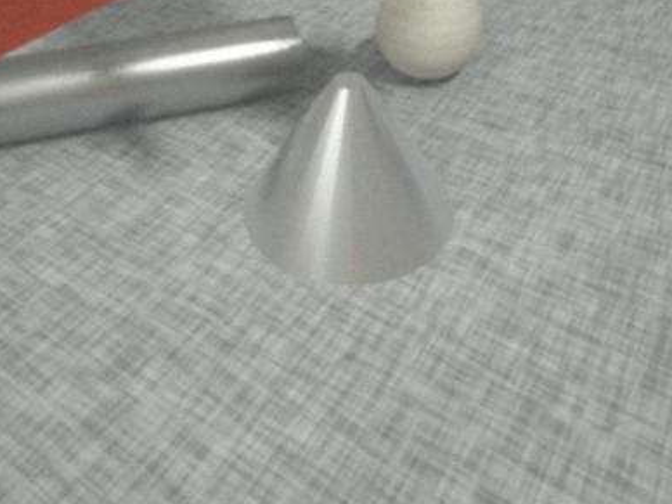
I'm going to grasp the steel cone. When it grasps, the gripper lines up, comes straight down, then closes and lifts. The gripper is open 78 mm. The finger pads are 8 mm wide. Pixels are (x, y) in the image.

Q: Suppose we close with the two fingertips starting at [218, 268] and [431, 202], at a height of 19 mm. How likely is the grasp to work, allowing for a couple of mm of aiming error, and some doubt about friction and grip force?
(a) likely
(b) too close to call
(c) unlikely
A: c
